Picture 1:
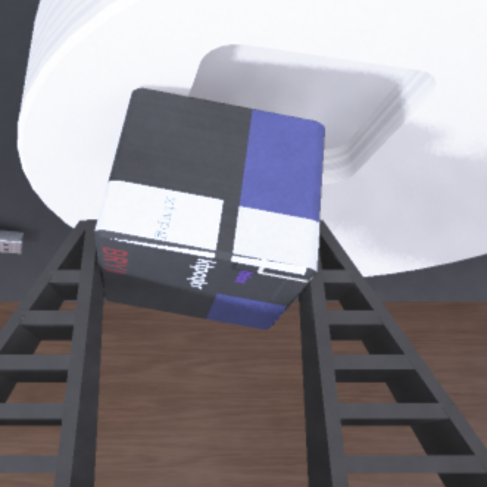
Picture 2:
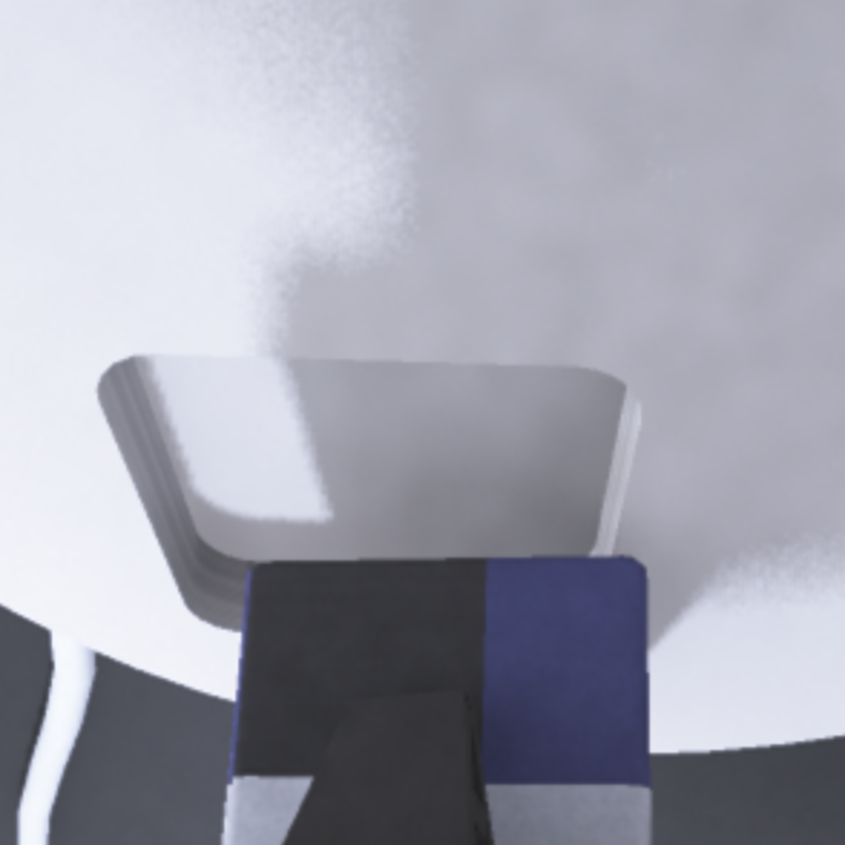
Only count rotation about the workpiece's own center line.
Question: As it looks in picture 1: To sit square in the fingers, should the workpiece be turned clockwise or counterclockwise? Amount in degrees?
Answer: counterclockwise, 6°
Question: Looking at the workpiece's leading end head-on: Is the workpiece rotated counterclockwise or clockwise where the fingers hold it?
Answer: counterclockwise
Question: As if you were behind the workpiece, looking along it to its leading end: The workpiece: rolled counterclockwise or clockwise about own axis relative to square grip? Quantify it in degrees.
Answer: clockwise, 6°
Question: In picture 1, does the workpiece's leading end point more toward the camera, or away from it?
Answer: away
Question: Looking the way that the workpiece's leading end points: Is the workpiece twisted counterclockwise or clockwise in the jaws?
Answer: clockwise
